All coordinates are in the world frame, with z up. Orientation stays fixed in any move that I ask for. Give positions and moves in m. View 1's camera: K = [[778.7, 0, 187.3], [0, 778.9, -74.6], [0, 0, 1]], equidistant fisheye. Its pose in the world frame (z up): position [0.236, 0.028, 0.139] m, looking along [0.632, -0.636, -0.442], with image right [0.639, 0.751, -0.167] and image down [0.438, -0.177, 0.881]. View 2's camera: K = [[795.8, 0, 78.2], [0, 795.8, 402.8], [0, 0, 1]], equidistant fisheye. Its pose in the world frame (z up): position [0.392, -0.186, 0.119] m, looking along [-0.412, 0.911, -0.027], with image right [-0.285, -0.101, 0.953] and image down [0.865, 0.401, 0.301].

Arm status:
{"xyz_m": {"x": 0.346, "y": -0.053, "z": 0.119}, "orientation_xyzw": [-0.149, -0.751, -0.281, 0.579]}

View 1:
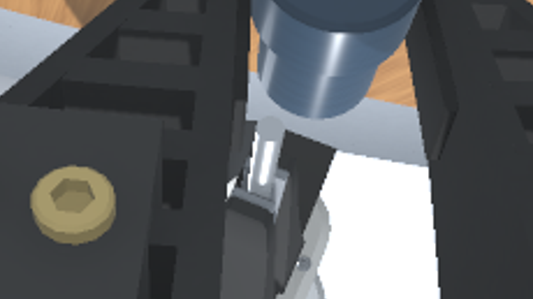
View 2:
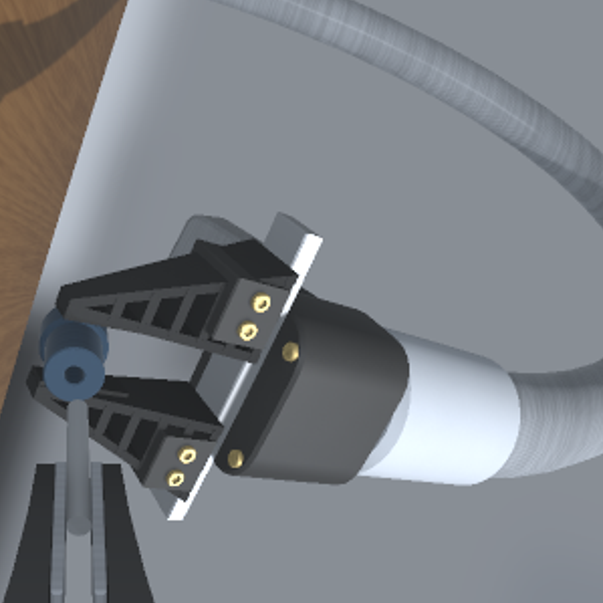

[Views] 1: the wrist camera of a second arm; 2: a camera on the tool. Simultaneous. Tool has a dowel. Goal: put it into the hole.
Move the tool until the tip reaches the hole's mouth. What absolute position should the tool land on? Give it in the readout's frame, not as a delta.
{"x": 0.331, "y": -0.037, "z": 0.115}
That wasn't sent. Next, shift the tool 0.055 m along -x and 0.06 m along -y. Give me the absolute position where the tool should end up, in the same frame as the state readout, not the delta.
{"x": 0.291, "y": -0.113, "z": 0.119}
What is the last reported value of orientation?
[-0.149, -0.751, -0.281, 0.579]
